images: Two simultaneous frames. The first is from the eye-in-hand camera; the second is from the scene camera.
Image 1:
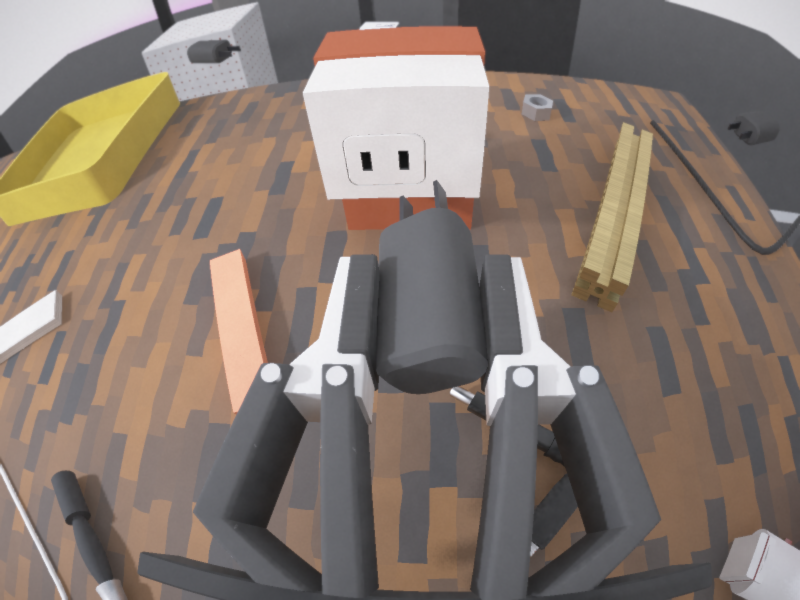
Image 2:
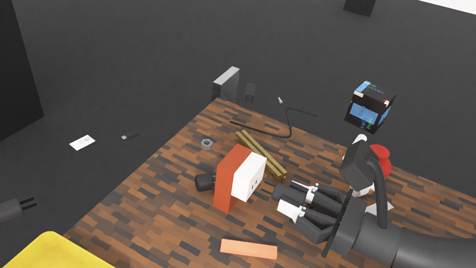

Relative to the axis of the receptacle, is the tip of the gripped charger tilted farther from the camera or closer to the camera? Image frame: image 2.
closer

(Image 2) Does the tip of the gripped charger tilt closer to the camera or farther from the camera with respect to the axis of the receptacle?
closer

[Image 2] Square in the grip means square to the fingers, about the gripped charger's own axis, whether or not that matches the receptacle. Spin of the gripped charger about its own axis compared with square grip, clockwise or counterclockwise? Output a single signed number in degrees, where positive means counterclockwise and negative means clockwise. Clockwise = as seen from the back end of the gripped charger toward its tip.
29

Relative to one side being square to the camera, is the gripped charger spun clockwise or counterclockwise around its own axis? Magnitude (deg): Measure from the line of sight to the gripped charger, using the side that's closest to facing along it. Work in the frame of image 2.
Unclear from this view: probably between 42° clockwise and 7° counterclockwise. I'd look again from closer, or from another side.

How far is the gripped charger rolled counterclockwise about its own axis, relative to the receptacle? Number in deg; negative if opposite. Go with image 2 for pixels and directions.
29

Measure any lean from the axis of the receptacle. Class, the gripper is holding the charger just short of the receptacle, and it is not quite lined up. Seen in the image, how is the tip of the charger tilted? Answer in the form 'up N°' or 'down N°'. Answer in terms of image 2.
down 2°

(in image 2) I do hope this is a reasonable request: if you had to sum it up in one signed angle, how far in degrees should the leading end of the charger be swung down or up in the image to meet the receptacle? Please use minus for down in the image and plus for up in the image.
+2°

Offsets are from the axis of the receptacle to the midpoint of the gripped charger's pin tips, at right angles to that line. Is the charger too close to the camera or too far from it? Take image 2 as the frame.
Too far

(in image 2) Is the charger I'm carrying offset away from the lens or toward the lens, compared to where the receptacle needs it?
It's offset away from the lens.

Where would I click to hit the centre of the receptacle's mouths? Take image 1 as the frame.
(385, 160)

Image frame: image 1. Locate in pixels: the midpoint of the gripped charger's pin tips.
(422, 193)

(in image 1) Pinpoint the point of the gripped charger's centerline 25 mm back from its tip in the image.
(426, 250)

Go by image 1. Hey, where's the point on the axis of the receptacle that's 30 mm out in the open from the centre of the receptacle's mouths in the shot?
(378, 223)

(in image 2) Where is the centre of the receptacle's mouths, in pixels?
(254, 184)

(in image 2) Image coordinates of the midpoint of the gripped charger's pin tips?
(262, 185)

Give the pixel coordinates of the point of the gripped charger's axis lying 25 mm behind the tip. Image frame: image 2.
(278, 191)

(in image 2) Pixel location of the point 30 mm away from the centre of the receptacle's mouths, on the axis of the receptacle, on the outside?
(272, 193)

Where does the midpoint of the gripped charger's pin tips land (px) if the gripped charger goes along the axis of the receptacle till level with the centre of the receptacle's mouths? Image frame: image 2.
(257, 182)

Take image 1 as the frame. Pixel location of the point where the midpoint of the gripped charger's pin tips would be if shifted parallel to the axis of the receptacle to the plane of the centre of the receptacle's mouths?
(422, 176)

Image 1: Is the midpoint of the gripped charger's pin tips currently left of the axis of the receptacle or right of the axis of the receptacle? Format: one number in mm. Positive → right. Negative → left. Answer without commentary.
13.2

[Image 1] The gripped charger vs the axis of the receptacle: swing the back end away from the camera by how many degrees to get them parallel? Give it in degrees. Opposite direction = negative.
0
